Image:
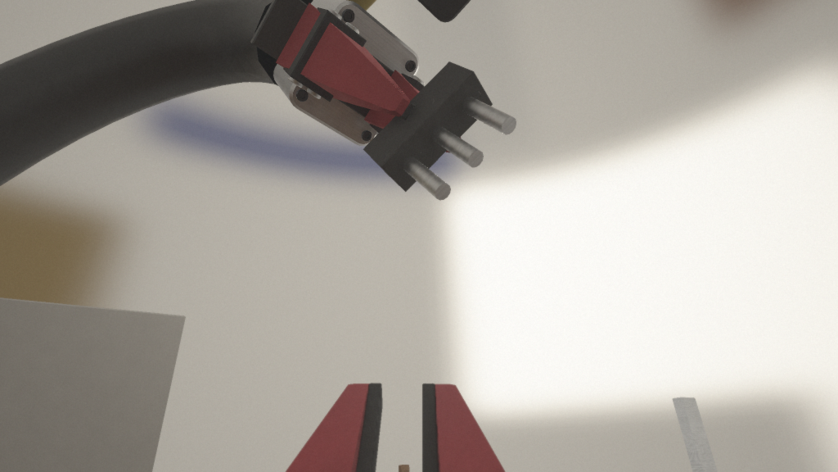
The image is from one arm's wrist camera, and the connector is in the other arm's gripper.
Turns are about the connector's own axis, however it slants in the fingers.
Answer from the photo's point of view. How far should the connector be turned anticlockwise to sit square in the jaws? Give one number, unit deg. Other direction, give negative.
14
